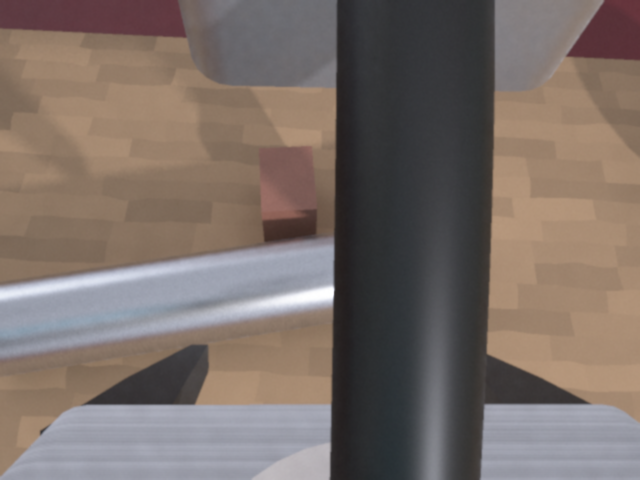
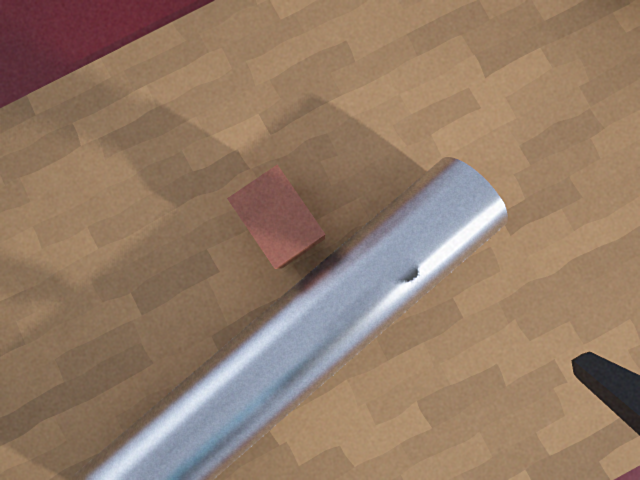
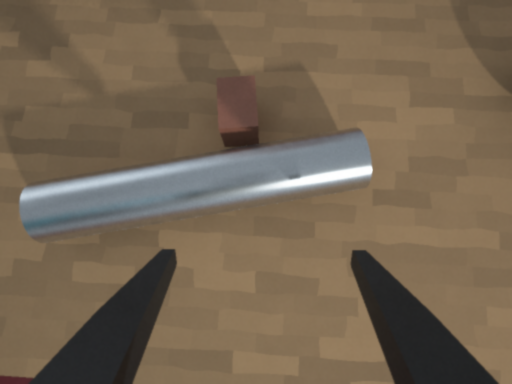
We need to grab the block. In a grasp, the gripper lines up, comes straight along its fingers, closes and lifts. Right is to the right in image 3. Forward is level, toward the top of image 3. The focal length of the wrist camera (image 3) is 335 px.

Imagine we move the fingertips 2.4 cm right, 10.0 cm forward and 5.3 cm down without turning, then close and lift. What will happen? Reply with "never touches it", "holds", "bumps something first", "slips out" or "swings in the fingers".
bumps something first
